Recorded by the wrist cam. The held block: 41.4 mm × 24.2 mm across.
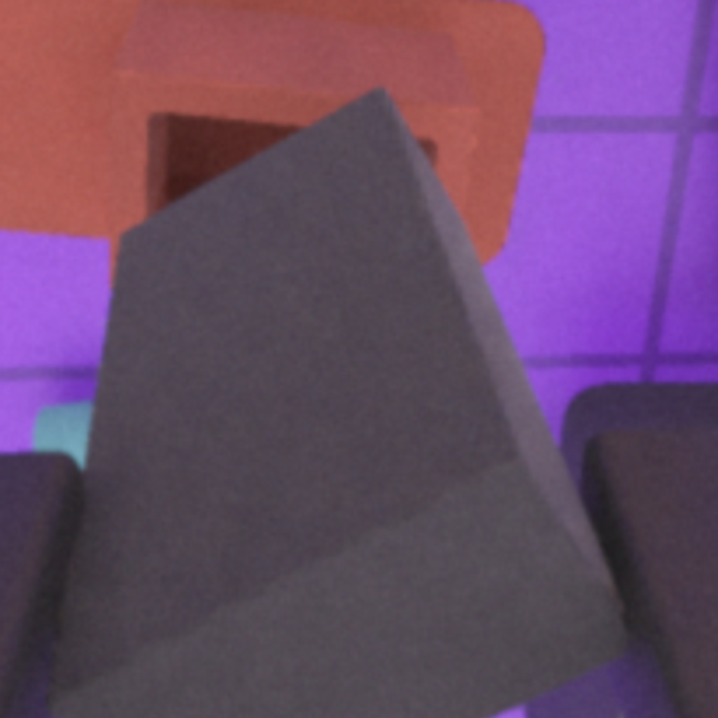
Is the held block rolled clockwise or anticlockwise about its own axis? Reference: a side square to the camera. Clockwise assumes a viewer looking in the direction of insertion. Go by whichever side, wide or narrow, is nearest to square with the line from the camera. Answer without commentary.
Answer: anticlockwise
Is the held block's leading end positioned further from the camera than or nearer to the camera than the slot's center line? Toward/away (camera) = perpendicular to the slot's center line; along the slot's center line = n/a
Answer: nearer
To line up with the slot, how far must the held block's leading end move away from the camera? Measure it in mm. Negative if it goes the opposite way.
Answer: 3.4
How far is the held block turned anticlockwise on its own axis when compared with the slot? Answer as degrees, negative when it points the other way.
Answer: 36
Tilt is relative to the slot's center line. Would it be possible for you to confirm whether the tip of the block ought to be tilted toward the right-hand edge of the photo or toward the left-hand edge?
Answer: It ought to be tilted toward the right-hand edge.
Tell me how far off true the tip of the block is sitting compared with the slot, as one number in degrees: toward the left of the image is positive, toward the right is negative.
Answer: 4°
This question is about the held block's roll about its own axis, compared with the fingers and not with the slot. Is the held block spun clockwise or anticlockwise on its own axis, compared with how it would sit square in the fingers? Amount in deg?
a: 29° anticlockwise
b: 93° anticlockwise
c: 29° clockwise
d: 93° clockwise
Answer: a
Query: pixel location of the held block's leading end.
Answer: (294, 228)
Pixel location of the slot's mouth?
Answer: (289, 203)
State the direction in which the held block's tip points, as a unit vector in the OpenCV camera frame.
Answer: [-0.15, -0.50, 0.85]
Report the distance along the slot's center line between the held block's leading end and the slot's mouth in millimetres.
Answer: 15.2 mm
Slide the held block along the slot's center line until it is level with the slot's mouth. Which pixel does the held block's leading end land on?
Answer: (294, 183)
